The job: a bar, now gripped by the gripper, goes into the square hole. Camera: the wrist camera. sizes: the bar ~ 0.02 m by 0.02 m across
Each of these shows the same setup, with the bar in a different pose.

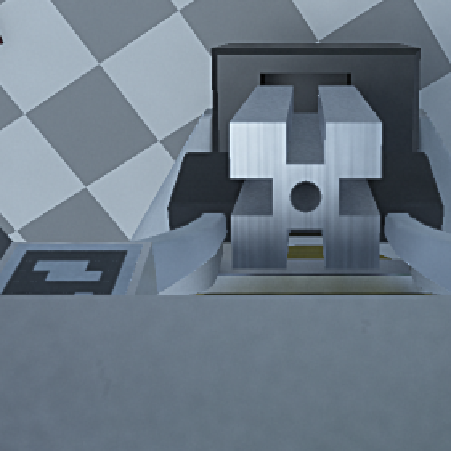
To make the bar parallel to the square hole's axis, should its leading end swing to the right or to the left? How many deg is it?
0 deg
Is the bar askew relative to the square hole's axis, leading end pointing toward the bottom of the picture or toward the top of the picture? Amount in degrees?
0 deg
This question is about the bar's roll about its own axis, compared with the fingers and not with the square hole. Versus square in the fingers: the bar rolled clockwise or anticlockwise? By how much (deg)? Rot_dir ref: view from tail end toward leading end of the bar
0 deg
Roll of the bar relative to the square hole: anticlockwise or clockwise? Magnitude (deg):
0 deg
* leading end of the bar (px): (305, 133)

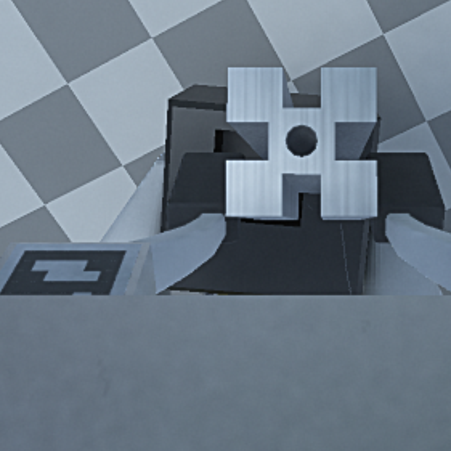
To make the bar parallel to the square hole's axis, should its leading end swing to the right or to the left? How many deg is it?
left, 2 deg
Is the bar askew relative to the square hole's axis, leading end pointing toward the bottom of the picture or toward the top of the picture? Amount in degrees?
down, 16 deg
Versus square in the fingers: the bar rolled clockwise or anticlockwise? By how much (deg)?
0 deg
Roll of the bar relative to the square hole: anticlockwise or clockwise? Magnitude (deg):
anticlockwise, 5 deg
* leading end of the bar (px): (310, 172)
